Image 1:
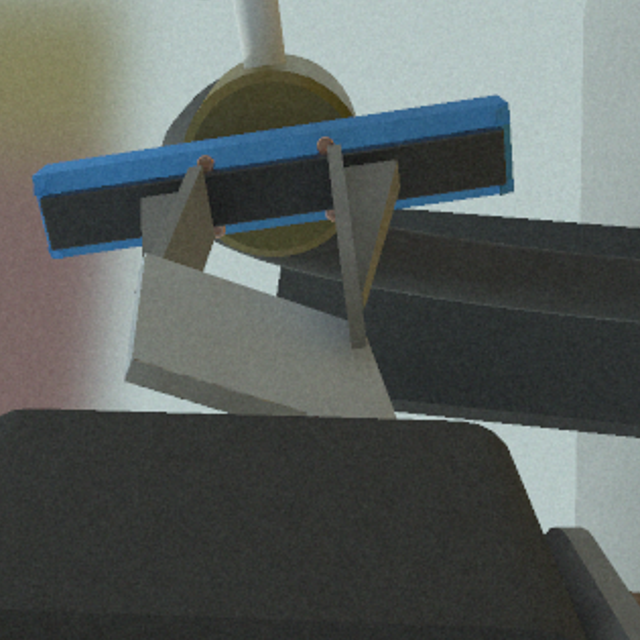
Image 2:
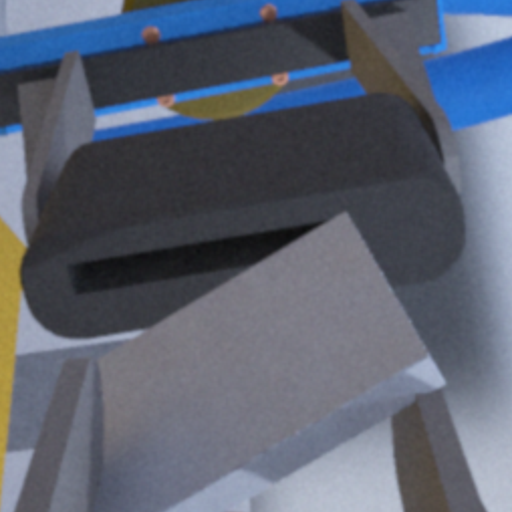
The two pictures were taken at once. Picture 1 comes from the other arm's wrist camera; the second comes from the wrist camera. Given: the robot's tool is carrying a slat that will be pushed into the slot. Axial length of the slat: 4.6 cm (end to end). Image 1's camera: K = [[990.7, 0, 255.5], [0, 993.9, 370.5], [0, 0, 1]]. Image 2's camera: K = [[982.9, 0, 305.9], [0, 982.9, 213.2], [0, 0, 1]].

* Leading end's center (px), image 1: (268, 413)
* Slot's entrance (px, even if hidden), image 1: (281, 468)
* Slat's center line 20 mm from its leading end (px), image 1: (260, 356)
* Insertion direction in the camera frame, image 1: [-0.04, 0.39, -0.92]
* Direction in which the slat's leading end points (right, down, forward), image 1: [0.06, 0.45, -0.89]
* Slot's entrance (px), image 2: (210, 256)
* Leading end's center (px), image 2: (221, 299)
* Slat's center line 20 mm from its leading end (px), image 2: (233, 363)
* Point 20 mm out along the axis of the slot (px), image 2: (206, 318)
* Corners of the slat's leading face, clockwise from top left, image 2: (85, 365), (345, 210), (358, 233), (101, 386)
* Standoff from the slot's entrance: 16.2 mm
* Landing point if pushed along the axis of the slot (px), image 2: (223, 251)
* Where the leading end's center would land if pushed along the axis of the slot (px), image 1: (264, 464)
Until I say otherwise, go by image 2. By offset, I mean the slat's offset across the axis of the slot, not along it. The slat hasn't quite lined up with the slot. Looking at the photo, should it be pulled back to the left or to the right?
It should be pulled back to the left.
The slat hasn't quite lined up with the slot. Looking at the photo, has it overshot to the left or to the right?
It has overshot to the right.
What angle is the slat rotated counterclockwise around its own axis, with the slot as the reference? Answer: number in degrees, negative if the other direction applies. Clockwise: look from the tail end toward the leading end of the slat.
20
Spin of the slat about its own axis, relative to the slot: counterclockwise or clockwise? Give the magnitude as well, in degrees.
Counterclockwise, 20°
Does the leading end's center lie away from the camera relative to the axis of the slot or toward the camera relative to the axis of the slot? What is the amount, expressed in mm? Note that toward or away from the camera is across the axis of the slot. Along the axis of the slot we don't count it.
Toward, 1.1 mm
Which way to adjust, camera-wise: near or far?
Far.
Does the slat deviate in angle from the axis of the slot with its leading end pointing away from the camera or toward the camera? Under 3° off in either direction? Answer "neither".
Away
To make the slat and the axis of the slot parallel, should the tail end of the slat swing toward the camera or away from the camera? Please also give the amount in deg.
Away, 5°
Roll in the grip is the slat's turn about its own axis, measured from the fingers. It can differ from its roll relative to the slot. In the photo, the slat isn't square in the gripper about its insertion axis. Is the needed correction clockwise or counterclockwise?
Clockwise
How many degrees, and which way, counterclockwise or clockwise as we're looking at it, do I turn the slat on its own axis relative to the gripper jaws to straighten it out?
30 degrees clockwise
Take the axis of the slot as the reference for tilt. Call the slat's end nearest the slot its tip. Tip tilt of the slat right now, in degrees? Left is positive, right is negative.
+5°
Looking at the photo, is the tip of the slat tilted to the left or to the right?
To the left.
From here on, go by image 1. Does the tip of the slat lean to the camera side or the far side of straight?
It leans to the far side, by 3°.
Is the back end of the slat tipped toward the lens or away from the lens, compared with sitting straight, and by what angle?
Toward the lens, 3°
